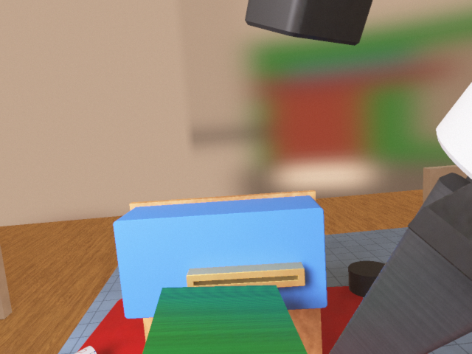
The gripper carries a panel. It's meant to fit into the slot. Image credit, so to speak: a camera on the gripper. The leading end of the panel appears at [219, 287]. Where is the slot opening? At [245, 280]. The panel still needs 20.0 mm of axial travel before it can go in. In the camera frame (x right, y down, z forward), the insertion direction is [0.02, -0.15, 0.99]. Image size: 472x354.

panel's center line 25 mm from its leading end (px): [221, 308]
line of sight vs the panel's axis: 23.6 degrees
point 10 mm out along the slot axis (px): [245, 287]
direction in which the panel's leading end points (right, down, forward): [-0.09, -0.13, 0.99]
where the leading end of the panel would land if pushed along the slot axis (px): [222, 274]
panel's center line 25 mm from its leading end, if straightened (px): [216, 309]

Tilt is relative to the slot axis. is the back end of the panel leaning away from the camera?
no

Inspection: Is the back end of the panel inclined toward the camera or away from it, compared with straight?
The back end is inclined 1.8° toward the camera.

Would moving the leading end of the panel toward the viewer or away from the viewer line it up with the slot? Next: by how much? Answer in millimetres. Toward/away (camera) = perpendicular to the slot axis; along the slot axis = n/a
away, 2.9 mm

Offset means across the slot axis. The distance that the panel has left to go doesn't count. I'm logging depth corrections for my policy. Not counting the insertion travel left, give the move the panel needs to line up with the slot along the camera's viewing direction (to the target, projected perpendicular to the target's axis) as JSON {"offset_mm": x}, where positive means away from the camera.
{"offset_mm": 2.9}

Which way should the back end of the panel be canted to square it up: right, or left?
It should be canted left.

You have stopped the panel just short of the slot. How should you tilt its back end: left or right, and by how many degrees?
Left, 6.2°

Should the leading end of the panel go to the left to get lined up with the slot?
no

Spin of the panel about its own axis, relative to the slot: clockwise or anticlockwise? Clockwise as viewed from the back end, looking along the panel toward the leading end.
clockwise

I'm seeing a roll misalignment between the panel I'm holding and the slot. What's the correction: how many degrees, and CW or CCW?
4.9° CCW
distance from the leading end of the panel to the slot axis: 15.4 mm
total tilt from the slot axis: 6.4 degrees
